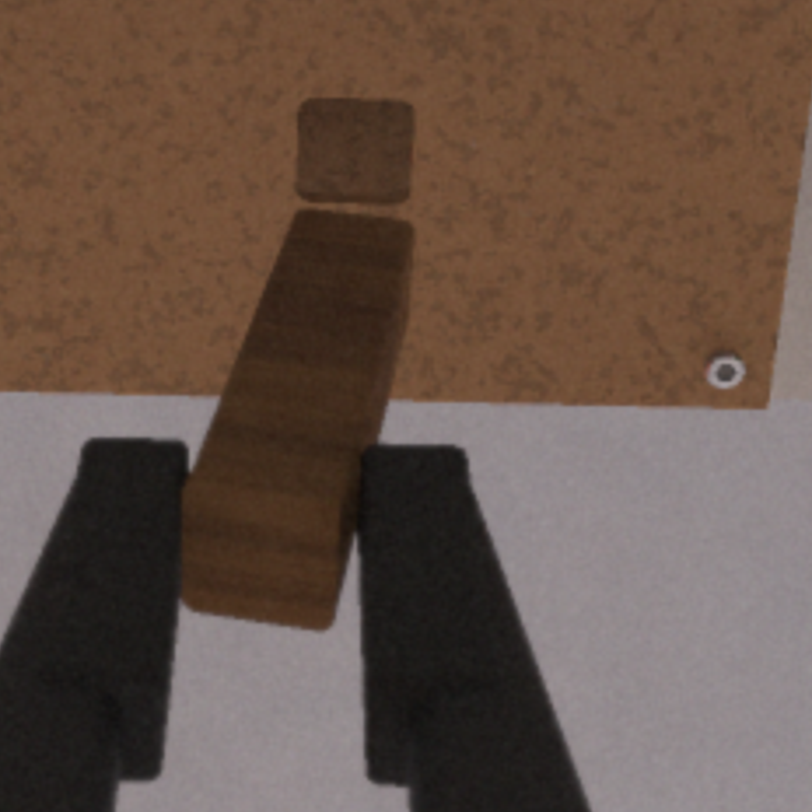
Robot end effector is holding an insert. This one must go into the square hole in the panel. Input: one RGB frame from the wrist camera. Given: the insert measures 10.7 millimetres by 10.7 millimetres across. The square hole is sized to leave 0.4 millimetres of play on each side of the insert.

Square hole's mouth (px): (355,151)
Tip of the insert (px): (351,267)
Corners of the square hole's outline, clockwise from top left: (298,96), (416,100), (410,205), (294,202)
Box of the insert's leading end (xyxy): [290, 206, 415, 327]
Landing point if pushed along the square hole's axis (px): (347,157)

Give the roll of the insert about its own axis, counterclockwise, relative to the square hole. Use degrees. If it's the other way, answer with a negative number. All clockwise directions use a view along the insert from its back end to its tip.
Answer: 0

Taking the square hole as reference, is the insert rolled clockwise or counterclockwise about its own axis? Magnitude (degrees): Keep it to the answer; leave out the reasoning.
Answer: 0 degrees

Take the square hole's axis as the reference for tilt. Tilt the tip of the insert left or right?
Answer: Left

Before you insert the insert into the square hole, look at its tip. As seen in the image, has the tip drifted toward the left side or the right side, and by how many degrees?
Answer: The right side, 11 degrees

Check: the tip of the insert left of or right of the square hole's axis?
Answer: Left

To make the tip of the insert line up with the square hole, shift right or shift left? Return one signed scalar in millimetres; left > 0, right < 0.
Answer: -0.8

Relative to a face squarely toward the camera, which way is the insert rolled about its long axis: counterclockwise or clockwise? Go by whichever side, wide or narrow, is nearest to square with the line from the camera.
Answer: Counterclockwise
